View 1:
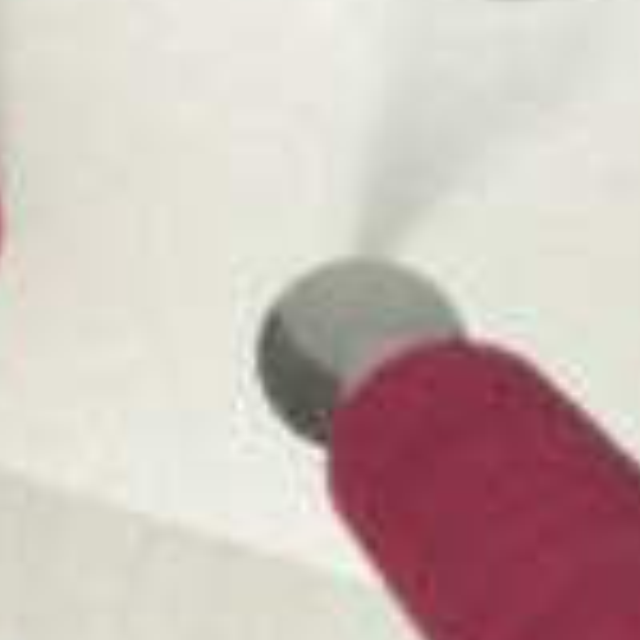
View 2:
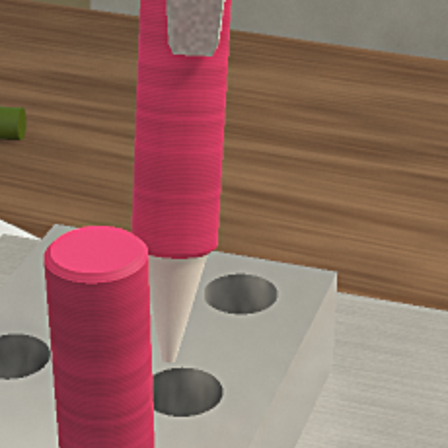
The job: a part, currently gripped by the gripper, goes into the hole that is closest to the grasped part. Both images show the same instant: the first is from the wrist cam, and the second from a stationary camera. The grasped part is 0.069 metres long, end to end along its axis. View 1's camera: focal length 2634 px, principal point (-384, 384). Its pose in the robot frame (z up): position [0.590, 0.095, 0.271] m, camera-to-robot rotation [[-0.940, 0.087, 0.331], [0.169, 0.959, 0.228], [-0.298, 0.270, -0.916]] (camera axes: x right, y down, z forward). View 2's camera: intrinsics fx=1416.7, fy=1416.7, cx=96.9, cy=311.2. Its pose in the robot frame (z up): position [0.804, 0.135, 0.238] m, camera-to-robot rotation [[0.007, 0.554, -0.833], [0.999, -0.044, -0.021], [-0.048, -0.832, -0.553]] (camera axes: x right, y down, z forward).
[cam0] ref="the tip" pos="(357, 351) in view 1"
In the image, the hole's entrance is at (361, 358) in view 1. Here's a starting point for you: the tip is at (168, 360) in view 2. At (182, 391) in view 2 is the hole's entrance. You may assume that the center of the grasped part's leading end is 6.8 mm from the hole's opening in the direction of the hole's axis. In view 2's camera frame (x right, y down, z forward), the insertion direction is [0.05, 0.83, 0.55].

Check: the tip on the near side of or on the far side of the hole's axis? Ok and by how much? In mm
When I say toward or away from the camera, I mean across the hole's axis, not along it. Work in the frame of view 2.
0 mm

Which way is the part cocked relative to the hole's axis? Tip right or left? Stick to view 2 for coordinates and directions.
left

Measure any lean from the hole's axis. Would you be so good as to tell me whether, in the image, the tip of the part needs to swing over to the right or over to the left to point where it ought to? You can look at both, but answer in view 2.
It needs to swing 4° over to the right.

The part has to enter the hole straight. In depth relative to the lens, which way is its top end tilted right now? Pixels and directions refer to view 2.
Away from the lens

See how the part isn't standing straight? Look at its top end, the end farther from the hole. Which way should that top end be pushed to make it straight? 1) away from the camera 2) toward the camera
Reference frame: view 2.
2
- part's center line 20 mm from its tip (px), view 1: (442, 450)
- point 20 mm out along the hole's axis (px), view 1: (349, 440)
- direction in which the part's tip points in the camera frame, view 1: [0.01, -0.31, 0.95]
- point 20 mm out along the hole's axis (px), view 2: (180, 297)
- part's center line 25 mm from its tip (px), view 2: (175, 222)
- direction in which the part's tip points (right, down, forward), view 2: [-0.03, 0.95, 0.30]
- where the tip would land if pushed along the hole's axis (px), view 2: (169, 391)
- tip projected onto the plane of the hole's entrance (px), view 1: (361, 326)
